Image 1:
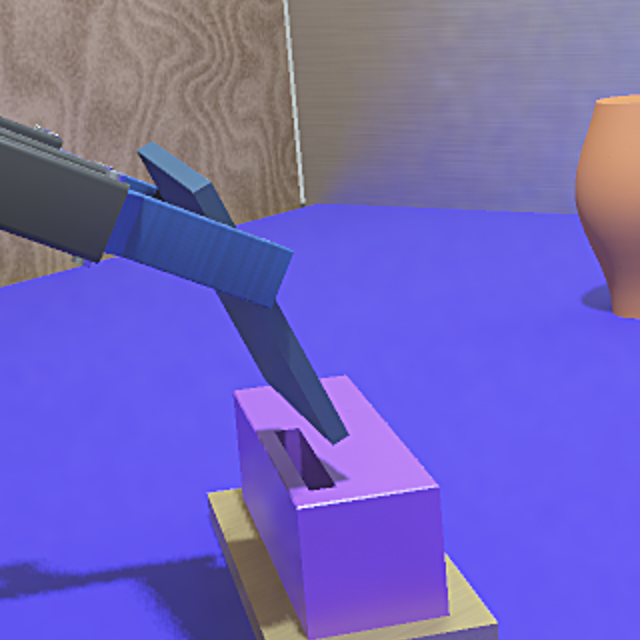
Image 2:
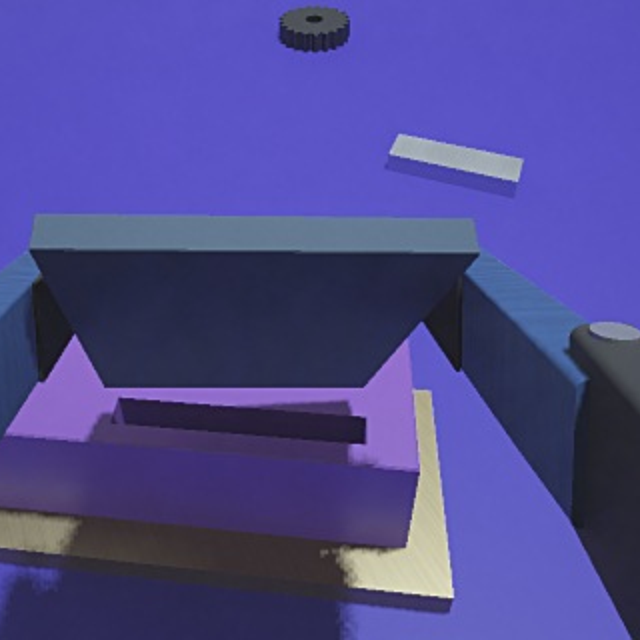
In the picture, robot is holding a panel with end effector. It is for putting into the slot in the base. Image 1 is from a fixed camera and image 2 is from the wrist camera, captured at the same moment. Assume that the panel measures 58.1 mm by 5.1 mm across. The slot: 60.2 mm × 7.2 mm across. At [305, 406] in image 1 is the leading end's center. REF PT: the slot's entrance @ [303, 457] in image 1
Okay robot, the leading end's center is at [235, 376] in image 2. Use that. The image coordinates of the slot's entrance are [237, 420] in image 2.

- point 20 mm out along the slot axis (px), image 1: [297, 386]
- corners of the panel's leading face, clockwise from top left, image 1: [265, 381], [280, 371], [350, 435], [333, 446]
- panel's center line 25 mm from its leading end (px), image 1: [264, 332]
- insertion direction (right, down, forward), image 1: [0.07, 0.99, 0.14]
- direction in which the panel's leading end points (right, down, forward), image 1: [0.40, 0.84, 0.36]
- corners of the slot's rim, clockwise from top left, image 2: [118, 397], [366, 416], [367, 445], [110, 423]
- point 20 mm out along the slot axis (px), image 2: [232, 366]
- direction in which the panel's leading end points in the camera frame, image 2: [-0.04, 0.51, 0.86]
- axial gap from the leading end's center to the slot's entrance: 14.0 mm
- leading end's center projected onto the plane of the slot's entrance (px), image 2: [238, 413]
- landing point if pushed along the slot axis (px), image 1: [310, 456]
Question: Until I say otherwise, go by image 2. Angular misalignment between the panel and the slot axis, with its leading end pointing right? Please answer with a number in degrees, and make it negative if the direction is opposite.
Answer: -3
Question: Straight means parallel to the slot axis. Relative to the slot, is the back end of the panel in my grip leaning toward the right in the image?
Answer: Yes
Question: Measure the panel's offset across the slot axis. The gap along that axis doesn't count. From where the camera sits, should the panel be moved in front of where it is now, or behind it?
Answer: in front
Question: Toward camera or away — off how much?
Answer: 1.7 mm away from the camera.
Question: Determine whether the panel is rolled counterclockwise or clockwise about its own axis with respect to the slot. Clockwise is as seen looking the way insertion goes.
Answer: counterclockwise
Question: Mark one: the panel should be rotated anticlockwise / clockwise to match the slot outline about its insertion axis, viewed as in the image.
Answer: clockwise
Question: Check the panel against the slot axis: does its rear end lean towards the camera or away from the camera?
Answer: towards
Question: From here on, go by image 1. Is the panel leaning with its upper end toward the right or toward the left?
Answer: Its upper end is leaning toward the left.
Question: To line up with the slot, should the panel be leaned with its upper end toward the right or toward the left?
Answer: Its upper end should be leaned toward the right.
